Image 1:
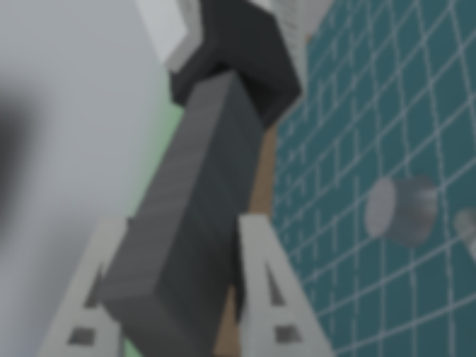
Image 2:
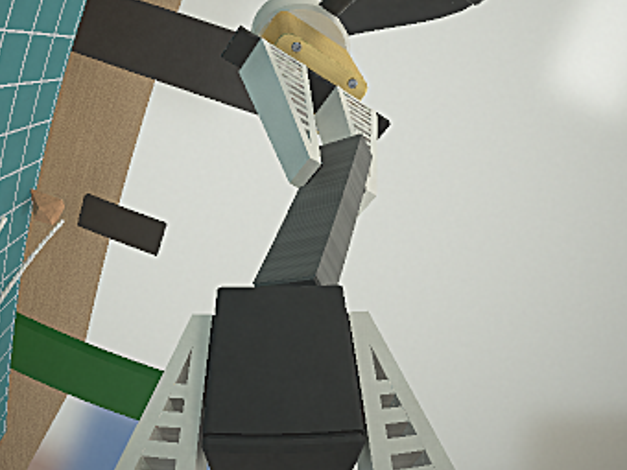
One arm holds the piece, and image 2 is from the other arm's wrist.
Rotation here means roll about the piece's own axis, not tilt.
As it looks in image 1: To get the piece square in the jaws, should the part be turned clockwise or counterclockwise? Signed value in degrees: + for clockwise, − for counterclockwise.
+27.3

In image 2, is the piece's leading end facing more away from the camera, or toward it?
Toward

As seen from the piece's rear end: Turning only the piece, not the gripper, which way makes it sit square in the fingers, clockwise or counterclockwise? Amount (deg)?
27.3° clockwise

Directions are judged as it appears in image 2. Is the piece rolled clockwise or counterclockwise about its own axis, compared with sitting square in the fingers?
Clockwise
